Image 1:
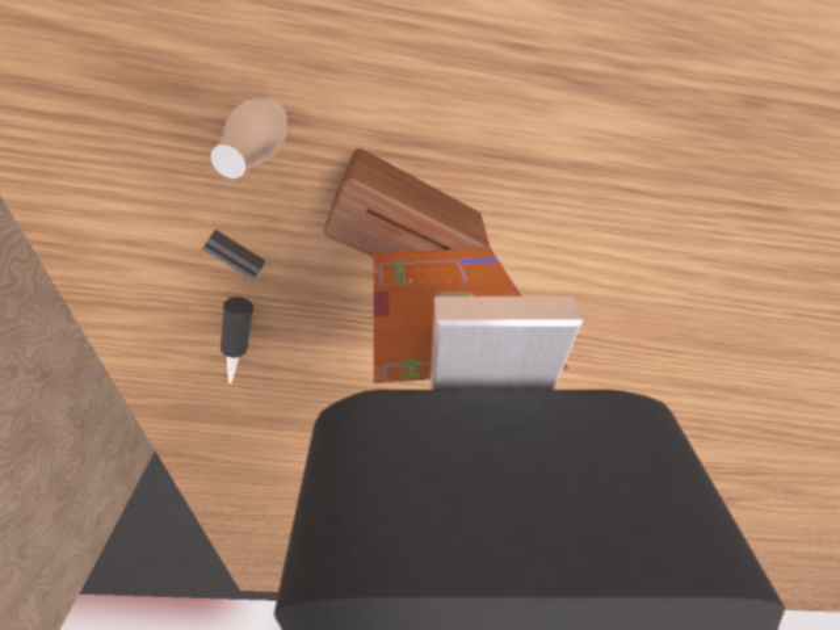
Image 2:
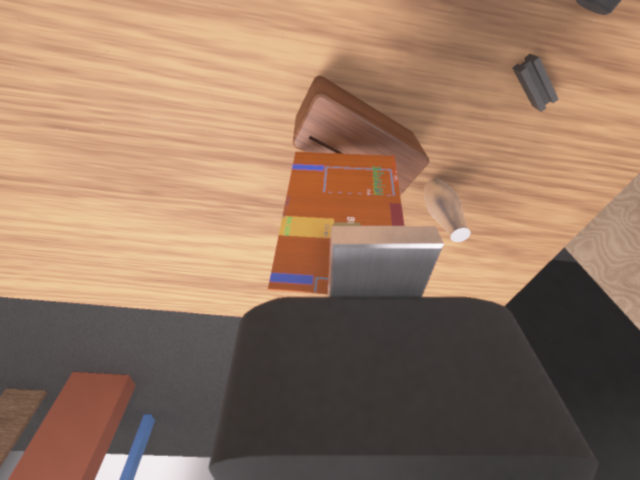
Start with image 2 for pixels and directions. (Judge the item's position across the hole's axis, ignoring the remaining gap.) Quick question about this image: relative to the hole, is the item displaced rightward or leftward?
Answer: It's displaced leftward.

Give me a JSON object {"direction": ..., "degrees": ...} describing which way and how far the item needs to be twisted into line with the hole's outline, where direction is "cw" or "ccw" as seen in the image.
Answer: {"direction": "cw", "degrees": 28.5}

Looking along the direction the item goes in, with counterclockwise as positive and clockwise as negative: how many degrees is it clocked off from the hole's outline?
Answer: 28.5°

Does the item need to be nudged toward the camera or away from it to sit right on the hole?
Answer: Away from it

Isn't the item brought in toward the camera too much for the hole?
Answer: Yes

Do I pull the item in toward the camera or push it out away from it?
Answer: Push it out away from the camera, 6 mm.

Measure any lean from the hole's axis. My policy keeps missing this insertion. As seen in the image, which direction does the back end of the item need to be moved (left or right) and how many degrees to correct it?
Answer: Right, 6.9 degrees

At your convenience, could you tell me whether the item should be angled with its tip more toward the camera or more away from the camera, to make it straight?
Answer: Away

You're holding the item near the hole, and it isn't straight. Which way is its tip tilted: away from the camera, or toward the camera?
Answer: toward

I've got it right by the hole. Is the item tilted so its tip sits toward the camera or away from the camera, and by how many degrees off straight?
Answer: Tip toward the camera, 8.1°
